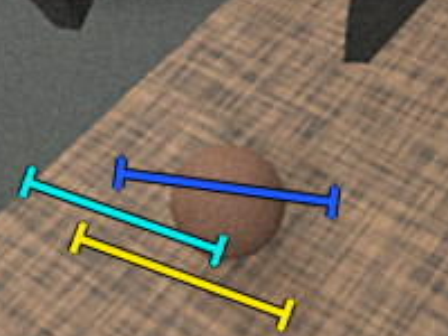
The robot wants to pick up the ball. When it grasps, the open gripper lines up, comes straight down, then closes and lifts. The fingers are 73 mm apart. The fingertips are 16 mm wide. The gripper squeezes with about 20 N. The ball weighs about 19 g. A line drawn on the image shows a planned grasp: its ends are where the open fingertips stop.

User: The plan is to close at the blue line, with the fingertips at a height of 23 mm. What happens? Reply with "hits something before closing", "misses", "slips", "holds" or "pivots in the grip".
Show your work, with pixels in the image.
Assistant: Open fingertips: [120, 173] and [333, 202]
Way in: clear.
The fingers overlap it by 16 mm from their tips.
Width at the pads: 37 mm
Once gripped, the pads press on it about 10° from head-on.
Weight: about 19 g
Center of mass: [228, 202], 3 mm horizontally from the middle of where it's gripped
The pads can hold that.
Answer: holds
